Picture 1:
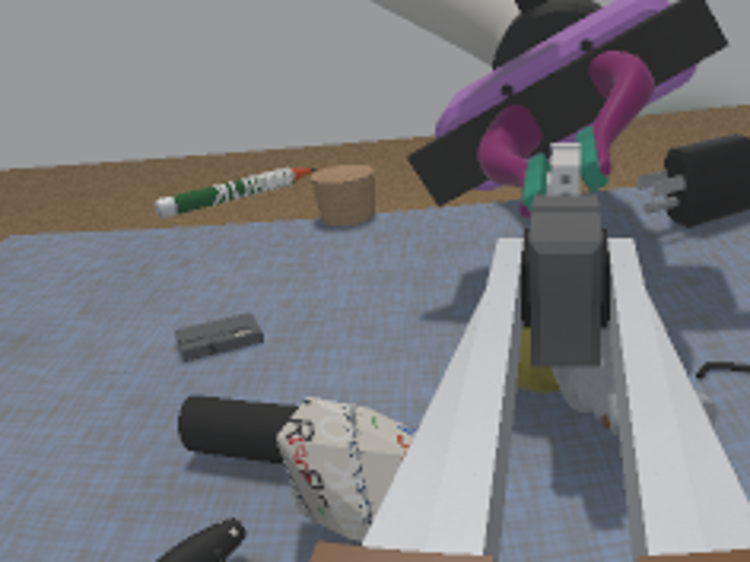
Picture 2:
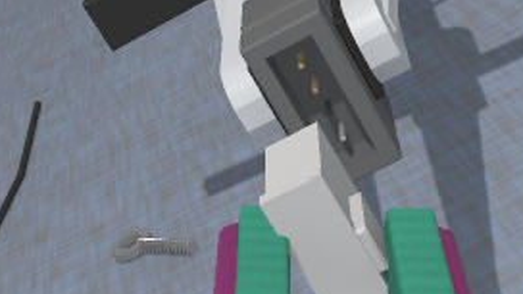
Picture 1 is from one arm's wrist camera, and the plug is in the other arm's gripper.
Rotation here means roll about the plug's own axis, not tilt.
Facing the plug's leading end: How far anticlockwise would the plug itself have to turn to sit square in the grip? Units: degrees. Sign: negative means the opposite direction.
+30.1
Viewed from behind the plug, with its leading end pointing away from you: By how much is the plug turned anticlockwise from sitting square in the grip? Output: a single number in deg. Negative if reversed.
+30.1
